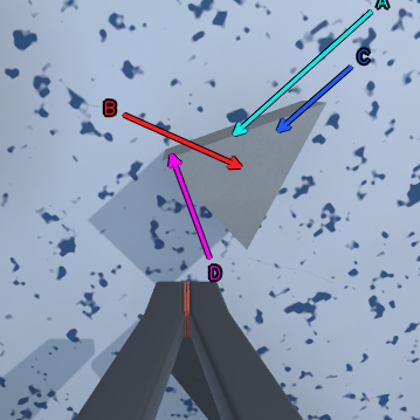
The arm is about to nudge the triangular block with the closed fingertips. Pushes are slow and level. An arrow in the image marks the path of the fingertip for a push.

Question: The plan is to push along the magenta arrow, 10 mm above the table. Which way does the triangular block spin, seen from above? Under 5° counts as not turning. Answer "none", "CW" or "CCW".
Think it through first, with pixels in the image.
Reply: The push goes from [209, 257] to [171, 155].
In the image, it goes mostly up.
The center of mass is at [238, 166].
The push's line passes left of the center of mass.
Pushing up, left of the center of mass, turns it clockwise.
Answer: CW
